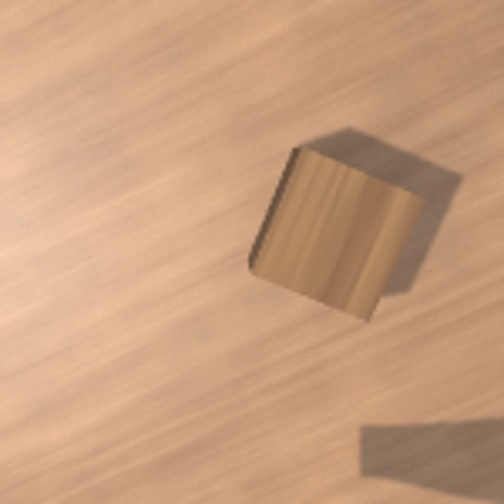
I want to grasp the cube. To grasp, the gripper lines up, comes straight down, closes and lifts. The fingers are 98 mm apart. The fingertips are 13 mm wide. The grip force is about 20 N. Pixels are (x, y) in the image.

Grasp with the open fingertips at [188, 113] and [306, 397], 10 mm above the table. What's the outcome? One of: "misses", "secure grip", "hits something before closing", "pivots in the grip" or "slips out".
slips out
